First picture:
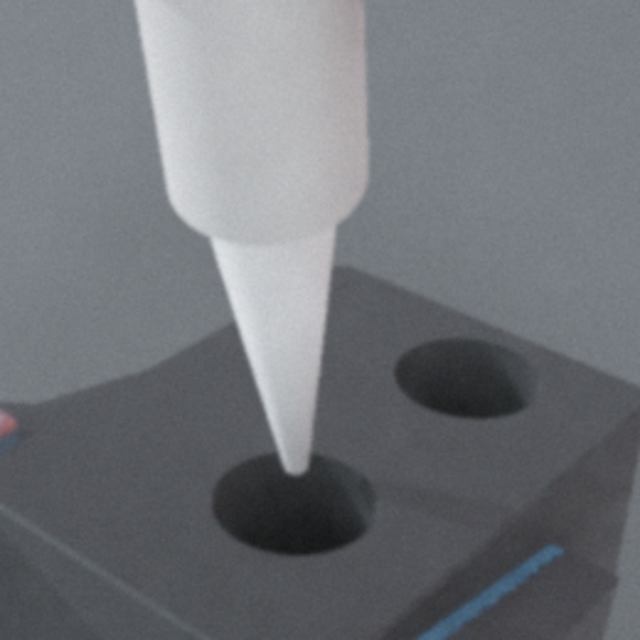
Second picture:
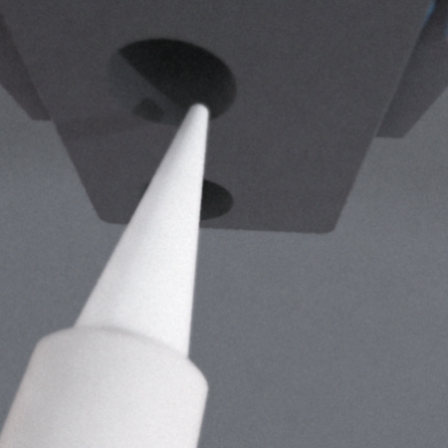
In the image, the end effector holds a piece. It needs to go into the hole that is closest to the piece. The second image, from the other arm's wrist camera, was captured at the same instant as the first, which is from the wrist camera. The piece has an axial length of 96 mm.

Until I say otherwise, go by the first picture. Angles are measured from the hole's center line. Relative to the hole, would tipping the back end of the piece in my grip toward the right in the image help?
Yes

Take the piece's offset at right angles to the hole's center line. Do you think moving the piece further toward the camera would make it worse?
No

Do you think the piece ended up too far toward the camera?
No

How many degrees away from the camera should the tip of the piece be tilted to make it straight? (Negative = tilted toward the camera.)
-16.4°

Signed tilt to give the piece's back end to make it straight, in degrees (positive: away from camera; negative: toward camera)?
+16.4°

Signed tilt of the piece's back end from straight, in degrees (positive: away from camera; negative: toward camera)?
-16.4°
